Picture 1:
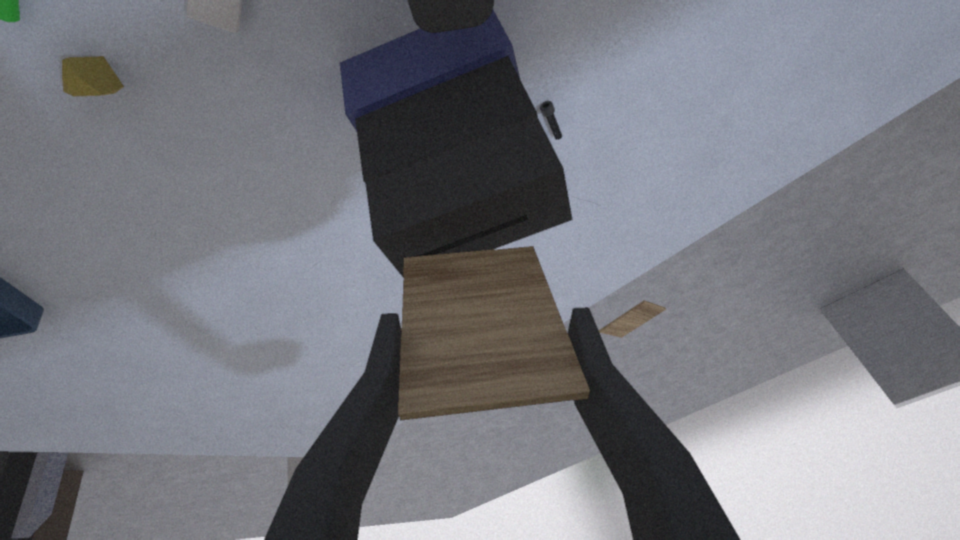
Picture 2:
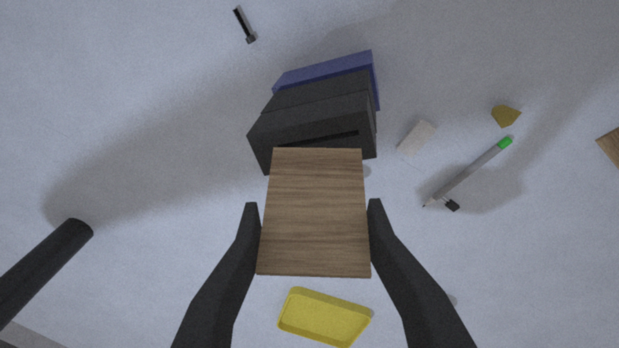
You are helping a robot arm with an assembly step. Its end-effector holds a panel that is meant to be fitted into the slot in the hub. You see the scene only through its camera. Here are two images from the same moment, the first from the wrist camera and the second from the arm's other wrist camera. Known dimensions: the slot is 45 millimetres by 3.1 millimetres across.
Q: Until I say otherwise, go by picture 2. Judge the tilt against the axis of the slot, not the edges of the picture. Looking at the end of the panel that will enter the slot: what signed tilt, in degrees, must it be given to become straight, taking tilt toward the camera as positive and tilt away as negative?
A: -17°
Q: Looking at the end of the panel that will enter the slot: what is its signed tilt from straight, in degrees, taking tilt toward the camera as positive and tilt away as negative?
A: 17°
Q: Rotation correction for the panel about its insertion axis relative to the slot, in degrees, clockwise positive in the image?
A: -17
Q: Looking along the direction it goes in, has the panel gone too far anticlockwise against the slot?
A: No
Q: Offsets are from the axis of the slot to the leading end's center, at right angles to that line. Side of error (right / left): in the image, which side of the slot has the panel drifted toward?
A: Right
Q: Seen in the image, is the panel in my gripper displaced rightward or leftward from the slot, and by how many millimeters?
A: Rightward, 1.5 mm
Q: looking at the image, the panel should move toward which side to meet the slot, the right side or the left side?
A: the left side
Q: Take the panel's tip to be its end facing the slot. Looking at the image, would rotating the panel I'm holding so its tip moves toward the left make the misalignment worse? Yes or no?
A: Yes
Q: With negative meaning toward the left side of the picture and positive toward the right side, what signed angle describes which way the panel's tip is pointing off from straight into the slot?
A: -11°
